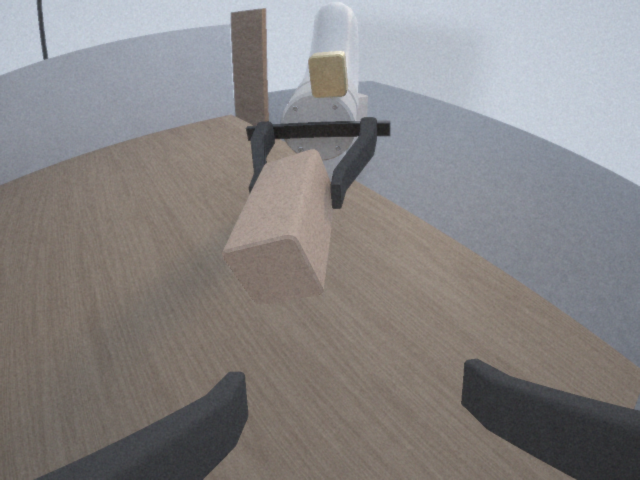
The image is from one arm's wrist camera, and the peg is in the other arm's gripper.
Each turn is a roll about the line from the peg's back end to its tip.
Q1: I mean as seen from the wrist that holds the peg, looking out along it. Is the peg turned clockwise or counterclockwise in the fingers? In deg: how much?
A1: 16° clockwise
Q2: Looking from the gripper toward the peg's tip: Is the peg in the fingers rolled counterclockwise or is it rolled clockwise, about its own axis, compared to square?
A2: clockwise
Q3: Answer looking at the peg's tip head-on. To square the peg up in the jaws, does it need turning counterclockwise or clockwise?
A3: clockwise
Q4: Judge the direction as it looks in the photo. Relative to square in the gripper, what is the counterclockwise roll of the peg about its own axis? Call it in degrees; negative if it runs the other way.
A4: +16
